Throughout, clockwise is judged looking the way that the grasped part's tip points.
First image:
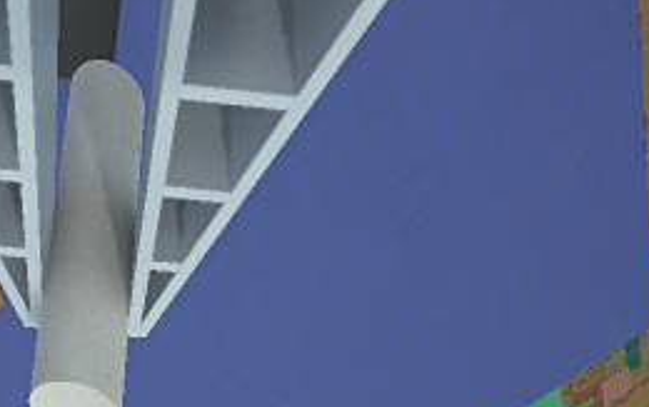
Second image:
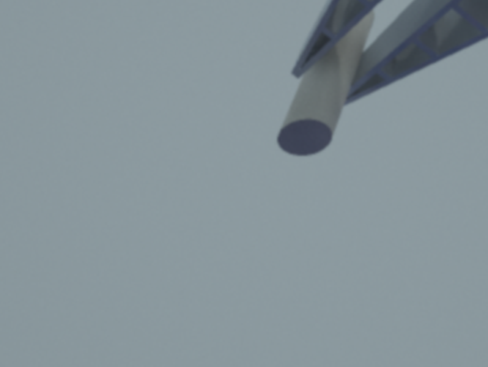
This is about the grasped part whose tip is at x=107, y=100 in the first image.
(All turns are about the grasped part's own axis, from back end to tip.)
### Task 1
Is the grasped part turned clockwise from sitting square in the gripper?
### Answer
no
